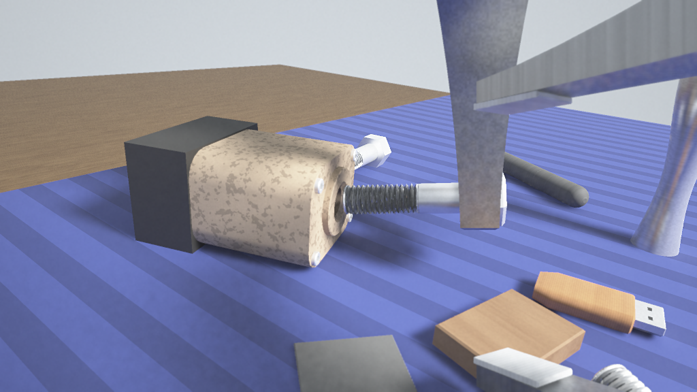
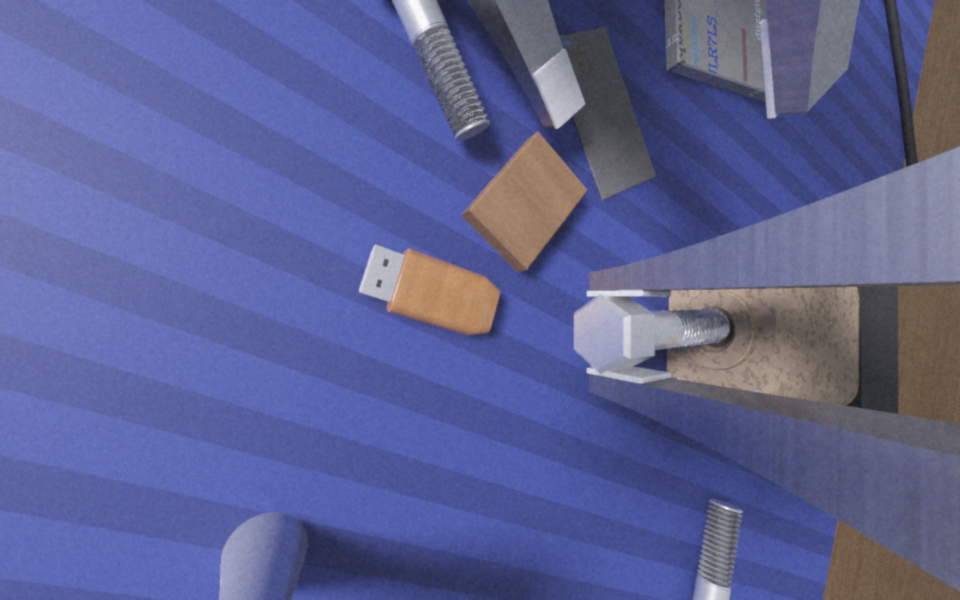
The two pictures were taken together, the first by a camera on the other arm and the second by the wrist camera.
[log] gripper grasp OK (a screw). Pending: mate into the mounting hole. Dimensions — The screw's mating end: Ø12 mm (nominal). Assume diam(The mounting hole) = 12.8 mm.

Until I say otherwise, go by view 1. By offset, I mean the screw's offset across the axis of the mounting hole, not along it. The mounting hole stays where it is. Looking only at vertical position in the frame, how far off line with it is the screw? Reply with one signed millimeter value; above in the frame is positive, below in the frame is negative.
+1.2 mm

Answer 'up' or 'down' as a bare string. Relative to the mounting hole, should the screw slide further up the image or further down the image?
down

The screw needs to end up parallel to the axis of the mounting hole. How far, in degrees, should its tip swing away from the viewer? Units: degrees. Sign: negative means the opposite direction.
1.2

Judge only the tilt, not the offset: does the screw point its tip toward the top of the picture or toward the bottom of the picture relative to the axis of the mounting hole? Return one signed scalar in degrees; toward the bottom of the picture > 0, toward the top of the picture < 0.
10.9

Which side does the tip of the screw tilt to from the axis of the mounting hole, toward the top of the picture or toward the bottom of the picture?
Down

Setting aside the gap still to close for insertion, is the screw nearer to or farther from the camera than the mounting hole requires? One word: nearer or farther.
nearer

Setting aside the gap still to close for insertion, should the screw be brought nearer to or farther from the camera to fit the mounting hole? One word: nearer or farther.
farther
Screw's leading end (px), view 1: [345, 199]
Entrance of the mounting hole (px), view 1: [340, 202]
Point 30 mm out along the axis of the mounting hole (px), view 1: [414, 215]
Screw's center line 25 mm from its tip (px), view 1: [408, 198]
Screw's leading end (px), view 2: [712, 326]
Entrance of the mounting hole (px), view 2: [712, 329]
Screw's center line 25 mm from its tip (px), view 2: [672, 328]
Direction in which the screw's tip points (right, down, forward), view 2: [0.84, 0.00, 0.55]
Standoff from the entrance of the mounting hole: 0.23 cm
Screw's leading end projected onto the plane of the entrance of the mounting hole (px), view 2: [717, 326]
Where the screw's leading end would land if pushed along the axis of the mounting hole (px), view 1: [340, 198]
